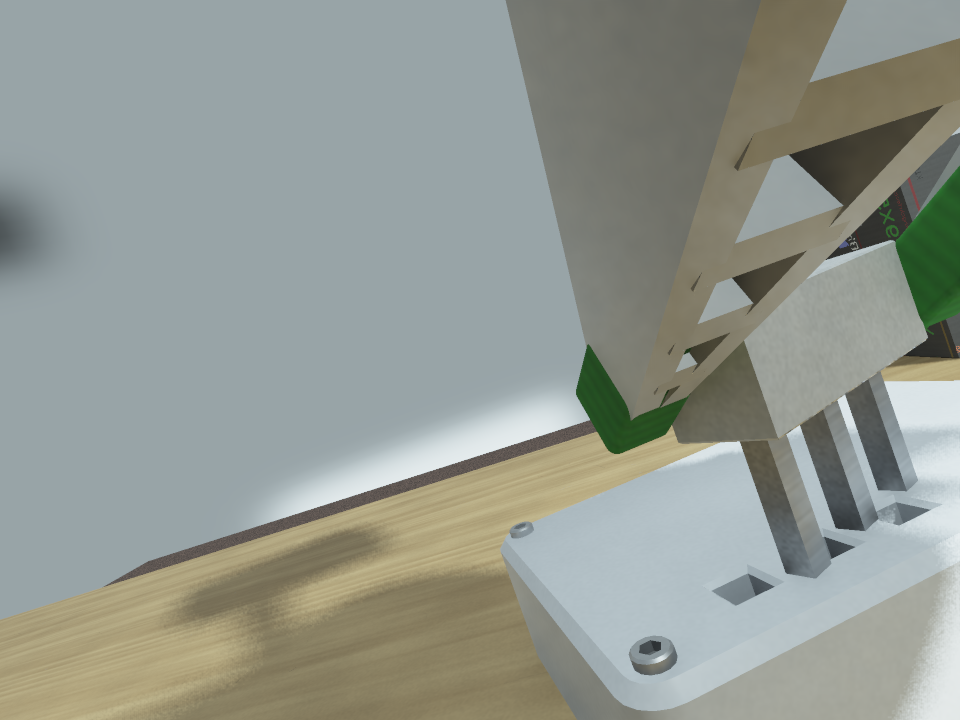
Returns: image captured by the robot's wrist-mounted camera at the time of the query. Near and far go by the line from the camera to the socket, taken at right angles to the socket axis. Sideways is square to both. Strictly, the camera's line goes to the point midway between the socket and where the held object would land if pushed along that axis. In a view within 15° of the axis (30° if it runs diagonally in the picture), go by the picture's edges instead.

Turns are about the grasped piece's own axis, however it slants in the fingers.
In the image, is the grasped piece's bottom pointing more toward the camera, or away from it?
Away

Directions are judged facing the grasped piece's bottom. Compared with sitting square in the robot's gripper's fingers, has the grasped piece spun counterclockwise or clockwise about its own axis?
Clockwise
